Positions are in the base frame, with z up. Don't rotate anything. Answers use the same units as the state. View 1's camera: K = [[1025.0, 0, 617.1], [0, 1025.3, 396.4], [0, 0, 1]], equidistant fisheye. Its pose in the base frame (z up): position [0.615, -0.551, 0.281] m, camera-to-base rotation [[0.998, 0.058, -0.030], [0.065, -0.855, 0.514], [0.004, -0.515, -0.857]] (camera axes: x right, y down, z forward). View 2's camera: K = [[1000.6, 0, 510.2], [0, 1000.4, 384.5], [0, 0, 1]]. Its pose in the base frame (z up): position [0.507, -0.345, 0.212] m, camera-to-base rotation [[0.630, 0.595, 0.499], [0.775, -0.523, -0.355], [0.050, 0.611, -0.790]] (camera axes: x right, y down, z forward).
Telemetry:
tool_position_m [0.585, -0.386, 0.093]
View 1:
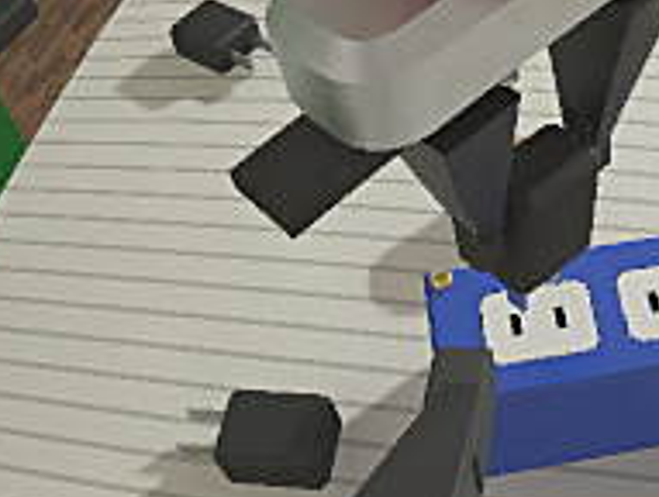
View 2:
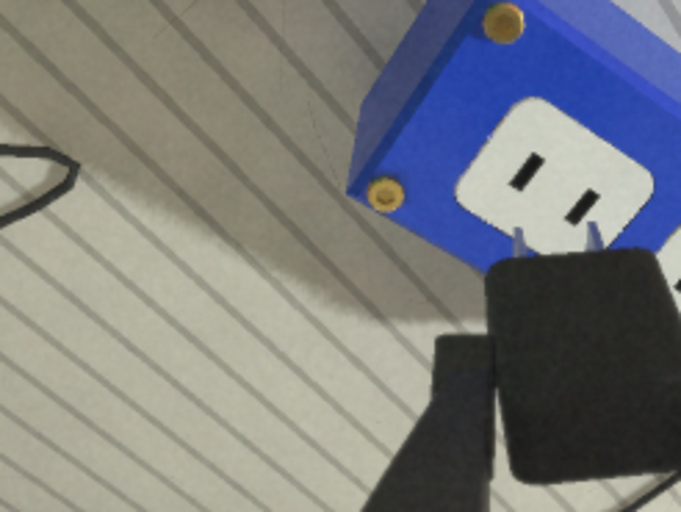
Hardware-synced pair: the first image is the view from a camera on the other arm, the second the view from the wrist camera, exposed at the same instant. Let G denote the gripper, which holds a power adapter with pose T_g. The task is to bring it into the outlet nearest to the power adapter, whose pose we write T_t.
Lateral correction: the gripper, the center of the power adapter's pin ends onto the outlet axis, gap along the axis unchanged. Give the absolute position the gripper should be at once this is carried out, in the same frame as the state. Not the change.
[0.585, -0.384, 0.093]
